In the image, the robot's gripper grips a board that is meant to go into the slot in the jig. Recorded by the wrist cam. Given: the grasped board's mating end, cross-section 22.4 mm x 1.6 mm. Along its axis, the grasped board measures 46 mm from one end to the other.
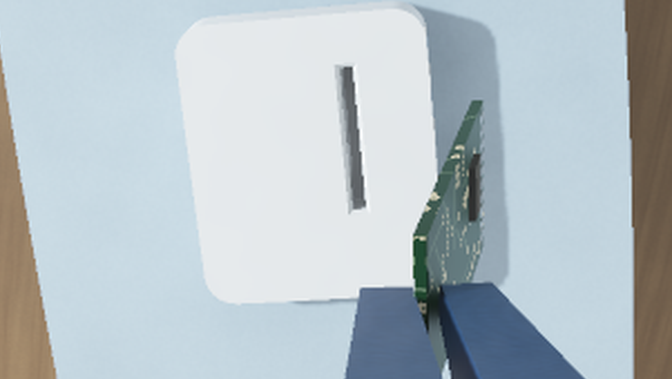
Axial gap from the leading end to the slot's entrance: 12.6 mm
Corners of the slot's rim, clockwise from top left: (338, 68), (352, 67), (366, 210), (352, 210)
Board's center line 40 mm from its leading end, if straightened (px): (489, 282)
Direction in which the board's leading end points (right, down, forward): [0.31, -0.30, 0.90]
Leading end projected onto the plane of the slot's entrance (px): (475, 149)
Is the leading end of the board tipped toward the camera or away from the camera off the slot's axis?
Toward
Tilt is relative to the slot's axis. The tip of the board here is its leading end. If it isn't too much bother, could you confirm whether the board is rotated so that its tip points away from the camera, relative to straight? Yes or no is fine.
No
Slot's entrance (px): (352, 140)
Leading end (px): (478, 174)
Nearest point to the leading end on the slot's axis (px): (347, 164)
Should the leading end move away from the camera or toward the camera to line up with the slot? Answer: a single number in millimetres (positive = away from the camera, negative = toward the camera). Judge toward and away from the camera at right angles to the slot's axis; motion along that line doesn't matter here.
-0.4
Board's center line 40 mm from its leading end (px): (430, 302)
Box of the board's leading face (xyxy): [472, 100, 483, 245]
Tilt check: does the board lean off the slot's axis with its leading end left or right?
Right
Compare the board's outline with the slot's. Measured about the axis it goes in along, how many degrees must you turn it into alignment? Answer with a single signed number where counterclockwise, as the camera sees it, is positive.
+4 degrees
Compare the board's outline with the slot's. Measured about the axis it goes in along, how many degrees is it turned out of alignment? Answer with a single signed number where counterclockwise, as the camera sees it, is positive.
-4 degrees
